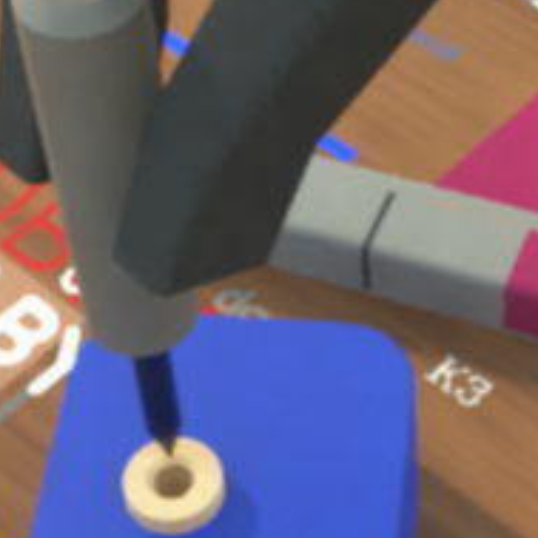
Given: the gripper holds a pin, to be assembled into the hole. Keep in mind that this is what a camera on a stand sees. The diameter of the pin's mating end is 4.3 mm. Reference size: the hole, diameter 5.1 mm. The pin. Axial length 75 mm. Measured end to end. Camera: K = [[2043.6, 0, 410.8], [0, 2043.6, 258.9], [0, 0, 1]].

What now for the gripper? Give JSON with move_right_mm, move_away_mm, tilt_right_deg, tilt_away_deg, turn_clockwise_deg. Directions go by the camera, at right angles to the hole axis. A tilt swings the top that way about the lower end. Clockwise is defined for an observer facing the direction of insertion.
{"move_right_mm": -0.2, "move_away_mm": 0.1, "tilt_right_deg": 0, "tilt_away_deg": 0, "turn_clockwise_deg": 0}
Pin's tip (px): (170, 455)
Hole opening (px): (172, 478)
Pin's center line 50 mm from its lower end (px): (113, 164)
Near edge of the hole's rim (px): (176, 495)
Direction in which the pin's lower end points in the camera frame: [0.02, 0.64, 0.77]
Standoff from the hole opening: 5 mm
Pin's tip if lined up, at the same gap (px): (168, 455)
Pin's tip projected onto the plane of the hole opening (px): (174, 478)
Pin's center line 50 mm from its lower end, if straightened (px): (113, 164)
